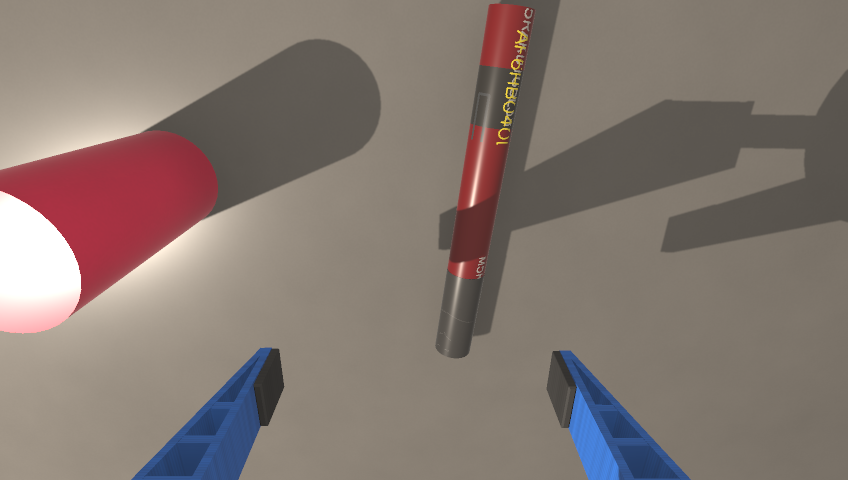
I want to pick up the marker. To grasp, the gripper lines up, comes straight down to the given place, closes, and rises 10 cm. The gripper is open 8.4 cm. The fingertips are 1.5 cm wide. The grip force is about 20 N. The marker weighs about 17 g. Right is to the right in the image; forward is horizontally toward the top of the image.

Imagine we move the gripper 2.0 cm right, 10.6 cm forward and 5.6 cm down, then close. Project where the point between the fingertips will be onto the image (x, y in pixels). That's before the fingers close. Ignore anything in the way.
[475, 8]

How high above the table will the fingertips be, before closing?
0.8 cm

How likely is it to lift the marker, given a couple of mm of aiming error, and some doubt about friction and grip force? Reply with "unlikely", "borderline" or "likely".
likely

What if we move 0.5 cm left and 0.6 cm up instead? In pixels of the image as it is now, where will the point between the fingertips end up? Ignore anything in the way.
[398, 381]

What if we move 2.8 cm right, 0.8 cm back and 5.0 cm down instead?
[482, 307]

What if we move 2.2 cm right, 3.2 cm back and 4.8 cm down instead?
[466, 356]

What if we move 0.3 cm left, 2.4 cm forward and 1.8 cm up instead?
[402, 338]
